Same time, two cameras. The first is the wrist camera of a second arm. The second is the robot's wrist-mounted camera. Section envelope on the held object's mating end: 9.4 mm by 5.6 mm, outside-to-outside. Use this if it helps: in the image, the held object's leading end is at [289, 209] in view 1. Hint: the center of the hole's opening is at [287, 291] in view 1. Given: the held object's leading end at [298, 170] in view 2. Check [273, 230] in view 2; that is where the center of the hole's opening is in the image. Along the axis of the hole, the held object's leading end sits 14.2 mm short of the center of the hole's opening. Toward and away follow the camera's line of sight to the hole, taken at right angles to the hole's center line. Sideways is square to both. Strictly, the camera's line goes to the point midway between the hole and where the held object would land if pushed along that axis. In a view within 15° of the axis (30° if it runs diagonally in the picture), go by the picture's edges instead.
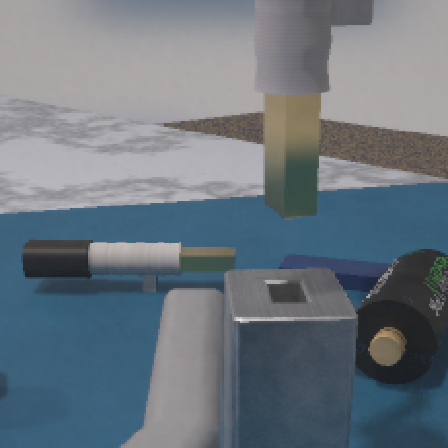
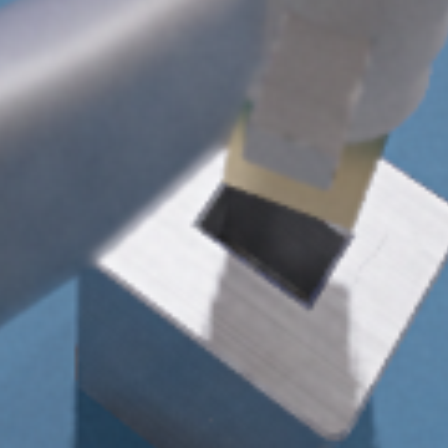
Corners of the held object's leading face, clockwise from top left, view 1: [265, 203], [294, 200], [315, 215], [284, 219]
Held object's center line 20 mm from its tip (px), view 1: [291, 82]
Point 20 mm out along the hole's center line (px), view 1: [291, 174]
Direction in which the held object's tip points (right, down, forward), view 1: [0.01, 0.90, 0.44]
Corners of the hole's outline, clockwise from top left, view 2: [240, 161], [347, 236], [307, 302], [199, 224]
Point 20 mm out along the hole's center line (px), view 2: [307, 140]
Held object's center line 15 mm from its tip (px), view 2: [322, 77]
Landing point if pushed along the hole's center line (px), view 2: [274, 230]
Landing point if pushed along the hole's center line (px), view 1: [286, 290]
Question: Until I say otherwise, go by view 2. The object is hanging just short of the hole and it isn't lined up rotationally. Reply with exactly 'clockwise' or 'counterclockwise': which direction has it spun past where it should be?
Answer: counterclockwise
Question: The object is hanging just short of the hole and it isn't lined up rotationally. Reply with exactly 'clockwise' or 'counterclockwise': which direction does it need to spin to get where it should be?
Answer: clockwise
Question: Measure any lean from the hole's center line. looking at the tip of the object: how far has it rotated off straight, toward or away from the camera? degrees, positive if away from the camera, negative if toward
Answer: -2°
